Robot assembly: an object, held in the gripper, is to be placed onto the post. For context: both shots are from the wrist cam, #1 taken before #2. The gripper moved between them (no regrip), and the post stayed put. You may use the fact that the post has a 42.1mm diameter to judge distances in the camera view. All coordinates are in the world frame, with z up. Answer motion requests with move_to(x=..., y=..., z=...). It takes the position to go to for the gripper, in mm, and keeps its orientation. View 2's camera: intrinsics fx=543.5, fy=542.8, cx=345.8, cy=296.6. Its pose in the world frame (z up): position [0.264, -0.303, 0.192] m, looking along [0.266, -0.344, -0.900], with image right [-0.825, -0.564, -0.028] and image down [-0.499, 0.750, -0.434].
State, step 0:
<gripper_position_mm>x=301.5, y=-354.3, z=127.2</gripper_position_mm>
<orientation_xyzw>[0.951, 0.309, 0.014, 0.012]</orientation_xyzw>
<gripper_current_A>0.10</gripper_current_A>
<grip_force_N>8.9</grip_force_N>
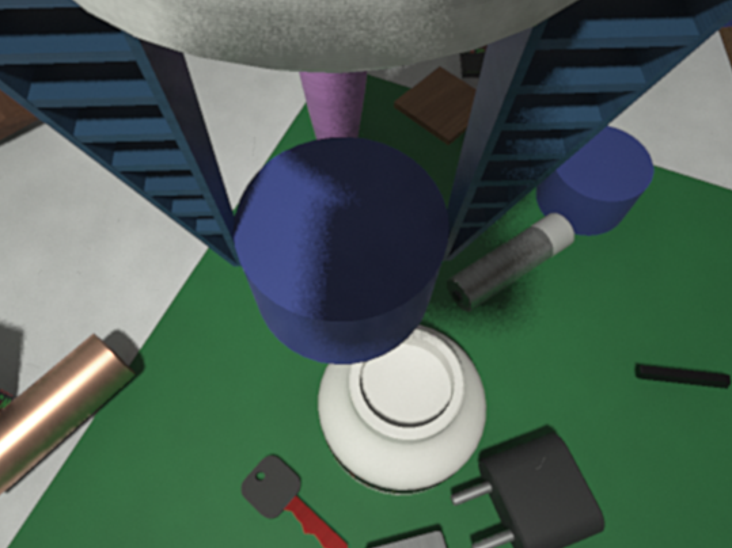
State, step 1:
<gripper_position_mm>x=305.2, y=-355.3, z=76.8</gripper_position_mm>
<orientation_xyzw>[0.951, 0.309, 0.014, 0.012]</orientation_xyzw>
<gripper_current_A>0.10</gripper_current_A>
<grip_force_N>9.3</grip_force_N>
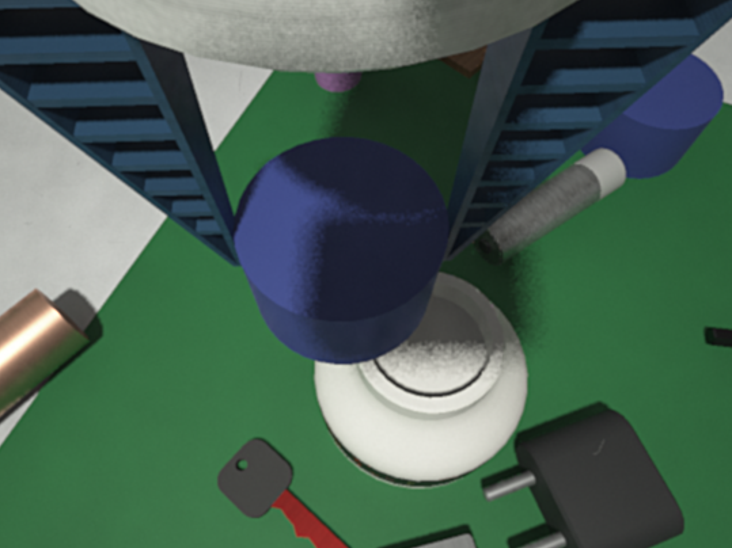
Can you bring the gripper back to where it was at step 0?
move_to(x=301.5, y=-354.3, z=127.2)
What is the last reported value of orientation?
[0.951, 0.309, 0.014, 0.012]
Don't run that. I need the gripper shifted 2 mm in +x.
move_to(x=307.2, y=-355.3, z=76.8)
